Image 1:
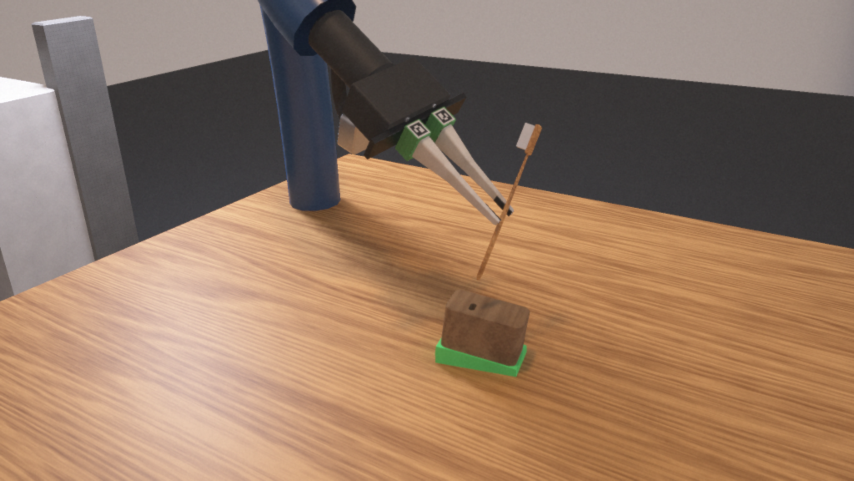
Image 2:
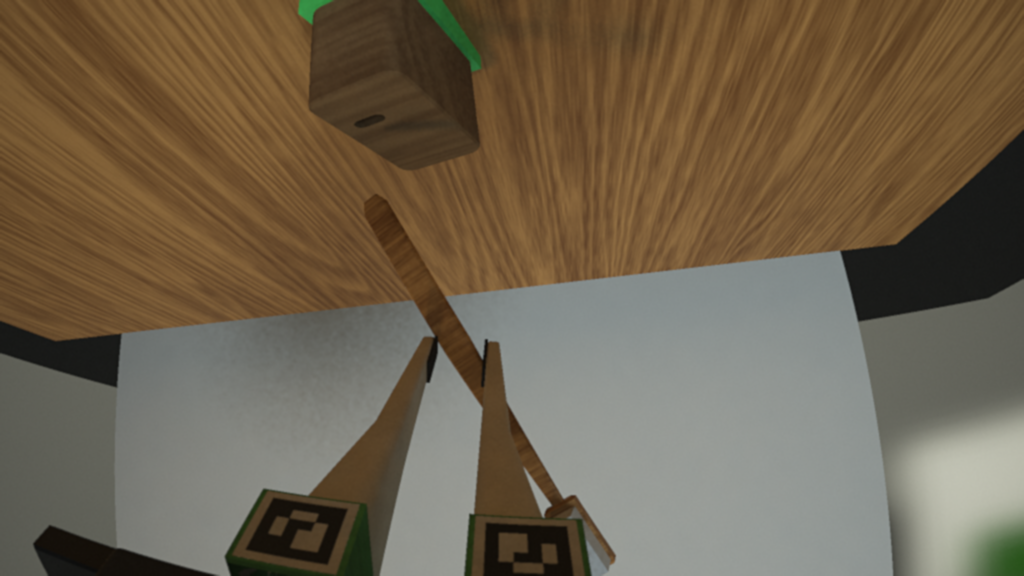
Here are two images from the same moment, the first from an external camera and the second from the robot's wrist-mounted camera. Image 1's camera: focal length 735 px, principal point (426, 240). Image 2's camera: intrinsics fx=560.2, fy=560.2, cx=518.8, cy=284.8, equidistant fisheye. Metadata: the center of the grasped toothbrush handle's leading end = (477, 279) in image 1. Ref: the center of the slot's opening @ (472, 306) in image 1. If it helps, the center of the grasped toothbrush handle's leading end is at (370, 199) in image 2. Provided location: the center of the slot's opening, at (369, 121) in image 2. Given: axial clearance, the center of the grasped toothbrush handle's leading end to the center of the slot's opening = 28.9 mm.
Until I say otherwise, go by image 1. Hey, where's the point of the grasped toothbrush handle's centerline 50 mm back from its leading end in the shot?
(499, 225)
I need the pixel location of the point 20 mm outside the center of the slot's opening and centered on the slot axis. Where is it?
(475, 287)
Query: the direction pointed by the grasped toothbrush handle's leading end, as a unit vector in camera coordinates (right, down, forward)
[-0.36, 0.93, 0.11]
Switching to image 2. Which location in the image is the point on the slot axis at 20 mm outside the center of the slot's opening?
(371, 172)
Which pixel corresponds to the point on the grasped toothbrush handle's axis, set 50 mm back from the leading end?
(445, 325)
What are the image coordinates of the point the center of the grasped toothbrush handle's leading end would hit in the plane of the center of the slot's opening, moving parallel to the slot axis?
(367, 123)
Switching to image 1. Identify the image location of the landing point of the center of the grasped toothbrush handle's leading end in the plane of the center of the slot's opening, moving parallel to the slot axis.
(473, 308)
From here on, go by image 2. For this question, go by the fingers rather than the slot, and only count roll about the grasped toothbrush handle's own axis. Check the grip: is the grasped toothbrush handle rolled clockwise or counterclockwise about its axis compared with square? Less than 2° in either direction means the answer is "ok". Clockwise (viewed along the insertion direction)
Counterclockwise
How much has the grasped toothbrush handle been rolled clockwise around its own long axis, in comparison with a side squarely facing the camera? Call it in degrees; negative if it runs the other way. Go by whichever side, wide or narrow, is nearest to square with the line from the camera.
-18
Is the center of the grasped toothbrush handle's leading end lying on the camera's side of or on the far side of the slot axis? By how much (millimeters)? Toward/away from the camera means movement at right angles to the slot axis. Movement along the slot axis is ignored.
Far side, 1.9 mm
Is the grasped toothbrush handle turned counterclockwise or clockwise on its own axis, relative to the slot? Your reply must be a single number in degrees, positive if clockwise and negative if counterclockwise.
4
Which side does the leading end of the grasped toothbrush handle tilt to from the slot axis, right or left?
Left
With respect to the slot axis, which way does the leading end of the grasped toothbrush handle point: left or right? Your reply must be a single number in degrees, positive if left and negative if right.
24
